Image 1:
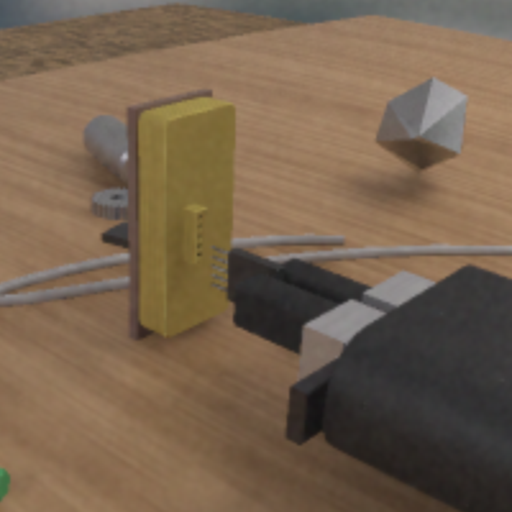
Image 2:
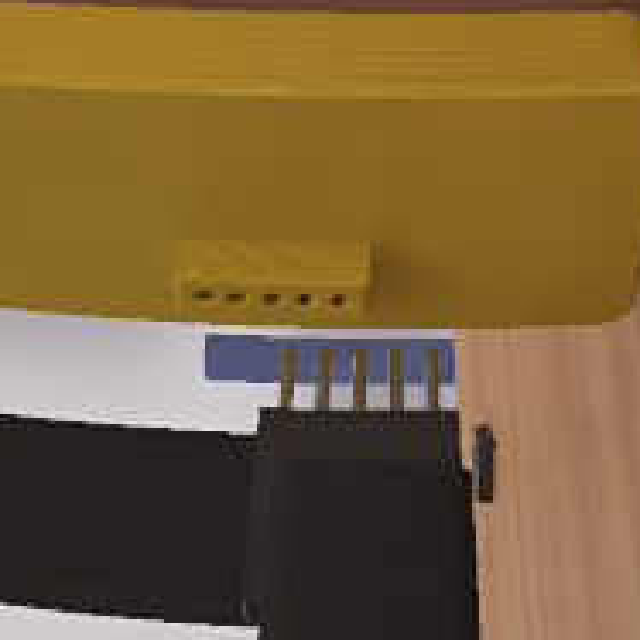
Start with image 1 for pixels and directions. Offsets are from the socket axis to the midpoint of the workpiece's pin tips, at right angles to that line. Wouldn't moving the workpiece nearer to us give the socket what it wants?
Yes

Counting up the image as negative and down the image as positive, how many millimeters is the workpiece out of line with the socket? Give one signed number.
+8.0 mm

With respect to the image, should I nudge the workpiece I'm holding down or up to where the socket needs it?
up
